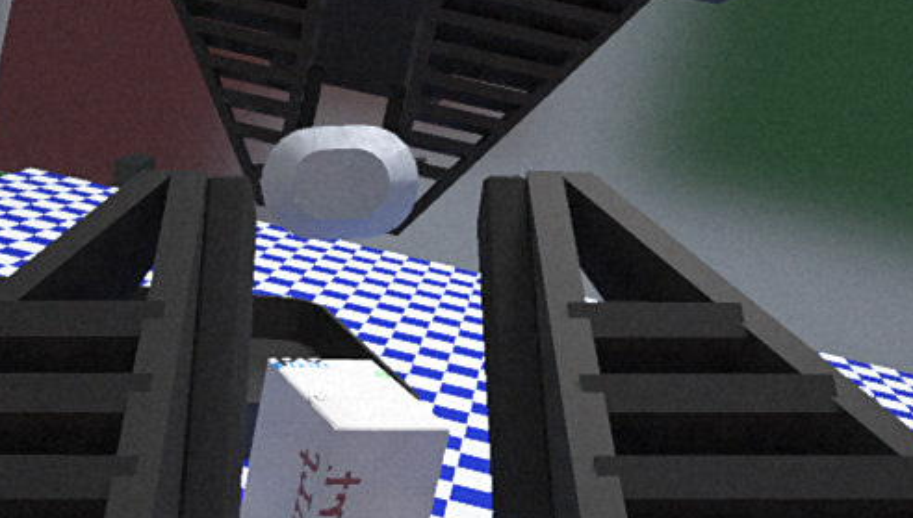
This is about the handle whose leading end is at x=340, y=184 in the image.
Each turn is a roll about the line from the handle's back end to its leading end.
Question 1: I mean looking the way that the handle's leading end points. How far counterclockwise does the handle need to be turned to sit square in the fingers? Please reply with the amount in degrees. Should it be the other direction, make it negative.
15
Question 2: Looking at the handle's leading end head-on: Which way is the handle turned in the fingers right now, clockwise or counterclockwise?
counterclockwise
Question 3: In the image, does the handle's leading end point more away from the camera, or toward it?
toward
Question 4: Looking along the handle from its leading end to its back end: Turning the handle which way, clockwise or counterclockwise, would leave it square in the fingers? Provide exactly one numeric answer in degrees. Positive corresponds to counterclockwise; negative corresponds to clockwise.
-15
